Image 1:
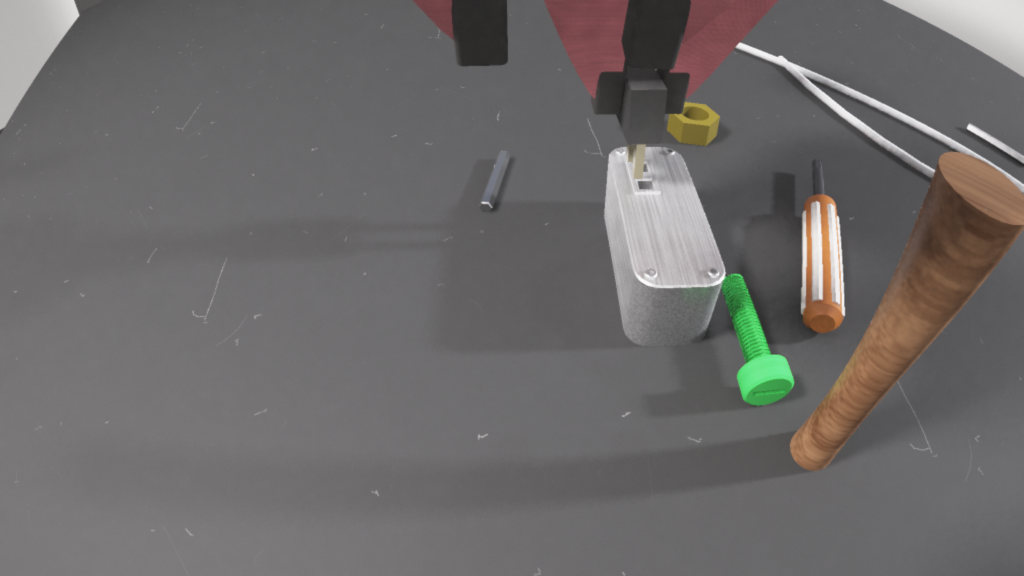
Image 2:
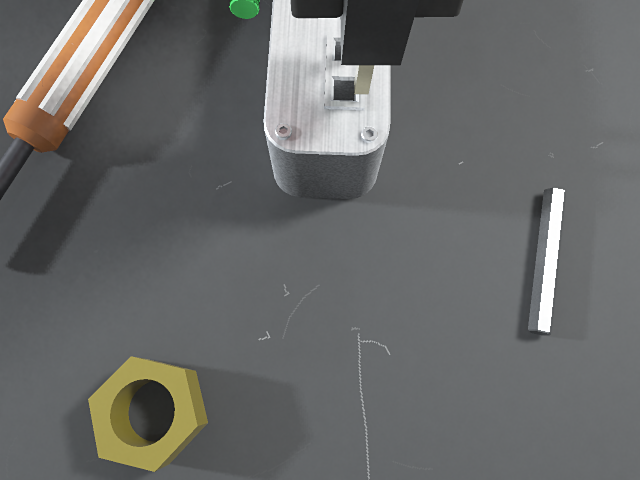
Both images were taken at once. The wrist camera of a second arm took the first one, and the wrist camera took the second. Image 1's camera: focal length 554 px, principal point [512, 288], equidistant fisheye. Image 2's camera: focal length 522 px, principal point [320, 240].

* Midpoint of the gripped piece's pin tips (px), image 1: [634, 167]
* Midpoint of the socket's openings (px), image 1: [643, 175]
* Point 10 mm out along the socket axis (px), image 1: [645, 154]
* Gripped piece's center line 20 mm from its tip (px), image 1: [637, 125]
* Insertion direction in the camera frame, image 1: [0.05, 0.68, 0.73]
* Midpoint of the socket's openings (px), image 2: [345, 68]
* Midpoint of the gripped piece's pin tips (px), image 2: [360, 67]
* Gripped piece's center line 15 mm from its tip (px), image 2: [366, 29]
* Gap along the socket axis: 2.7 mm
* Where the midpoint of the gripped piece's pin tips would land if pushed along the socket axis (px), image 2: [359, 73]
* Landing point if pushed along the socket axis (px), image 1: [633, 173]
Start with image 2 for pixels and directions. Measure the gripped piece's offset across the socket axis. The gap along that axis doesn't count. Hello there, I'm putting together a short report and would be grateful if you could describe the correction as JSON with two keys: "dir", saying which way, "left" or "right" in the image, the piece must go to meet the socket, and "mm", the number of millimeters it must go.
{"dir": "left", "mm": 3.9}
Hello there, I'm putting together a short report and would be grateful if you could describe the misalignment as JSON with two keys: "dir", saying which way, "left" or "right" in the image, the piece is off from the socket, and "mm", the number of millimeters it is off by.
{"dir": "right", "mm": 3.9}
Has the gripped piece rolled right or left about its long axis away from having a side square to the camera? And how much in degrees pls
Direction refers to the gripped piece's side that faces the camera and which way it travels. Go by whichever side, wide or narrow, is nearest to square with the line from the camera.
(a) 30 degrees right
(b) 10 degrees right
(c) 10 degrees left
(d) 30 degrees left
b
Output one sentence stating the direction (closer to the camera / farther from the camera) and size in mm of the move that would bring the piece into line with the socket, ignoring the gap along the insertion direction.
Move it 1.1 mm farther from the camera.
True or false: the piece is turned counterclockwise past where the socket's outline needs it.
True
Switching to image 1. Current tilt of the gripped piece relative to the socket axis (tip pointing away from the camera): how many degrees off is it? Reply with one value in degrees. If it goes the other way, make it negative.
0
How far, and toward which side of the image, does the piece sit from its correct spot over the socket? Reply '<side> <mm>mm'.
left 4.0mm
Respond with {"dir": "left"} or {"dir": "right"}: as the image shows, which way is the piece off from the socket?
{"dir": "left"}
